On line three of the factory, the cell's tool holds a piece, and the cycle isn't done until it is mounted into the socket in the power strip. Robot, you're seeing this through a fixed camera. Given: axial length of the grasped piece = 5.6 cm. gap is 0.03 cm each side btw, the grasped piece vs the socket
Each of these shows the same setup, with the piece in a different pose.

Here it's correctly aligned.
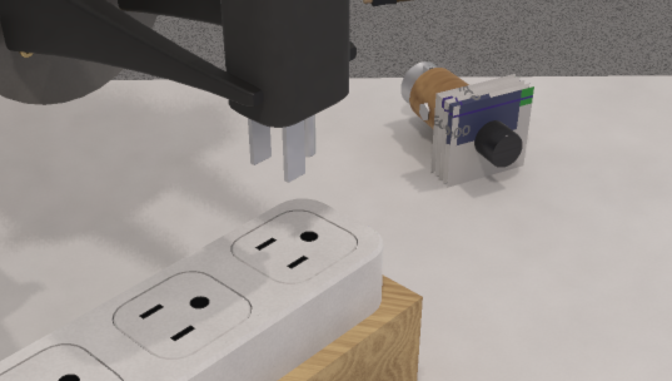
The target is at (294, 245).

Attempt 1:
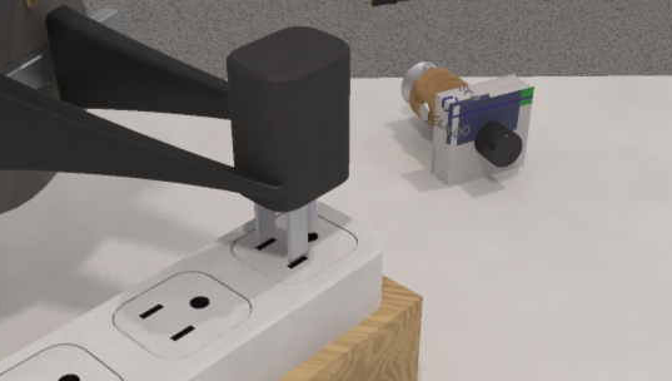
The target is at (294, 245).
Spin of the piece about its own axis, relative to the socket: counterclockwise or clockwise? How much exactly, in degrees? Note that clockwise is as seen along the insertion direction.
0 deg
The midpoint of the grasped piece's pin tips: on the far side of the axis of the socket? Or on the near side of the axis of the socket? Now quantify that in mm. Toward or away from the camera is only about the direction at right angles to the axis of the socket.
near side, 0.2 mm
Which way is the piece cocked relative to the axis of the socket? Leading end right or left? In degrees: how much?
0 deg
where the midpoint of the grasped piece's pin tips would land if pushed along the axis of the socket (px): (295, 245)

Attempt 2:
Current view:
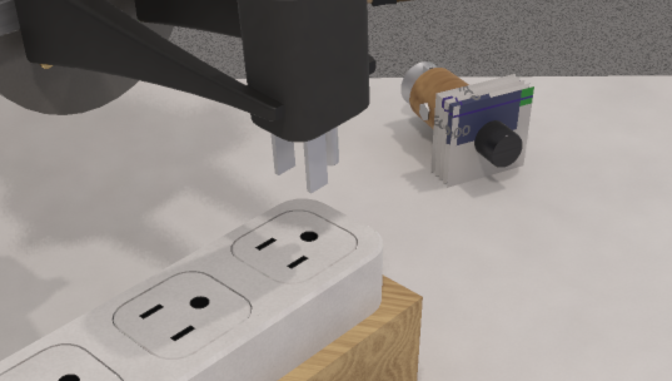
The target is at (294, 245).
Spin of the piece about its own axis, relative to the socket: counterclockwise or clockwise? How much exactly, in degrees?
clockwise, 2 deg
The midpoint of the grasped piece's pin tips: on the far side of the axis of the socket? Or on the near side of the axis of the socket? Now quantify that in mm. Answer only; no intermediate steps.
far side, 2.3 mm
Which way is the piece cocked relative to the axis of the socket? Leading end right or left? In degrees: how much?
right, 3 deg
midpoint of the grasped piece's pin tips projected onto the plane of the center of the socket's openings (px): (316, 239)

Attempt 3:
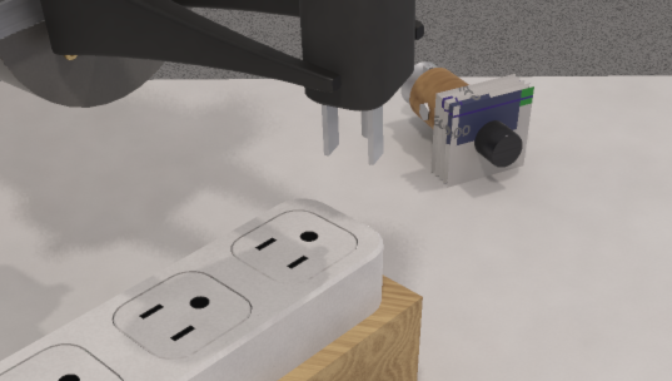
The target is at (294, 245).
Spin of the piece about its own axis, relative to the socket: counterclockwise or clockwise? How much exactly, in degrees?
counterclockwise, 18 deg
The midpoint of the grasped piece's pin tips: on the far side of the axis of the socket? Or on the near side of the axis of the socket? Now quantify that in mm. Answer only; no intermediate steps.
far side, 2.4 mm
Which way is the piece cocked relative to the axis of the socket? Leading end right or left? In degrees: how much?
right, 2 deg
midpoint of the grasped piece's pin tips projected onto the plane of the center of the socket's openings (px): (360, 239)

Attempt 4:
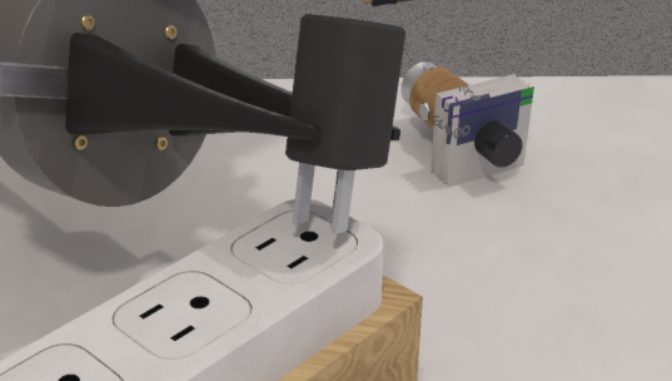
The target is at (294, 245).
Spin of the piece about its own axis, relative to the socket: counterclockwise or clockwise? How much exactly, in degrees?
counterclockwise, 12 deg
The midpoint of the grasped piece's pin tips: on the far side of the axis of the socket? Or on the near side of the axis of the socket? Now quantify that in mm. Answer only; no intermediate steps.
far side, 3.1 mm
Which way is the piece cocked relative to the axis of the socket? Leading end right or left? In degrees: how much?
left, 8 deg
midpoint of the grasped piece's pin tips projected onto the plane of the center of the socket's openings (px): (328, 238)

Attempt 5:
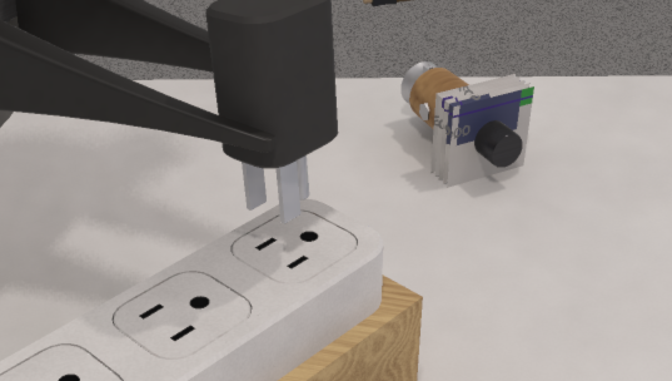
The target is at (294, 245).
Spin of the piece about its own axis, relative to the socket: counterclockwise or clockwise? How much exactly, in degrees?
counterclockwise, 3 deg
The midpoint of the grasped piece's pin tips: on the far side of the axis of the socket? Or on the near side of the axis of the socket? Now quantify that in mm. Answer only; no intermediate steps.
near side, 0.8 mm
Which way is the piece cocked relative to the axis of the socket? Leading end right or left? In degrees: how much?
right, 2 deg
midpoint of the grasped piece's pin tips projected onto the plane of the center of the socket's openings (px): (288, 247)

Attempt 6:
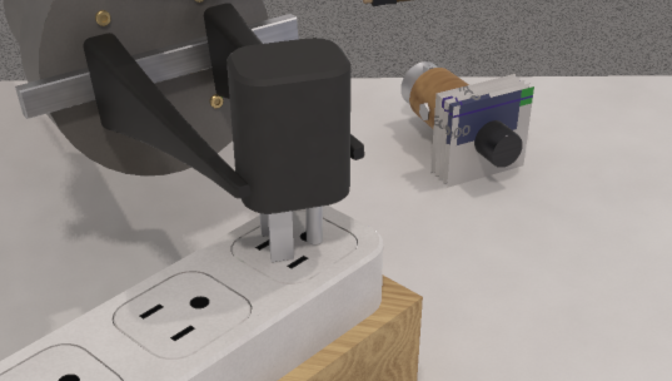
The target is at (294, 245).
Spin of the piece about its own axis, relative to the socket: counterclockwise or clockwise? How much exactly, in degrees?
clockwise, 31 deg
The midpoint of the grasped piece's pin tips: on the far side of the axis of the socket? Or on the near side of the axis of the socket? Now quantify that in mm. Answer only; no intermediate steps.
far side, 0.3 mm
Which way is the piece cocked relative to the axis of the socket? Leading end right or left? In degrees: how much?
0 deg
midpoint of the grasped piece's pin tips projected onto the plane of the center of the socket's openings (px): (294, 244)

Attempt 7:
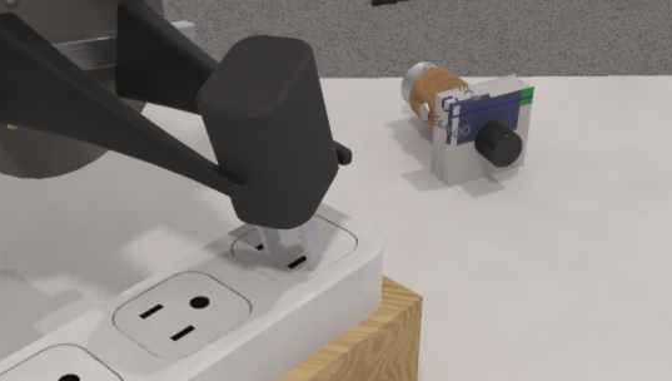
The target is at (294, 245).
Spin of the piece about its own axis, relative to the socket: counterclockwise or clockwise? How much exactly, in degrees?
counterclockwise, 20 deg
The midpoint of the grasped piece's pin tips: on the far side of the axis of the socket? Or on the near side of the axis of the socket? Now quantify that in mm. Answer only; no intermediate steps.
near side, 4.6 mm
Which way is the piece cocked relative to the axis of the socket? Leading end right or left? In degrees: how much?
right, 10 deg
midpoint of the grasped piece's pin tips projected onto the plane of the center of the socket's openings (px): (302, 254)
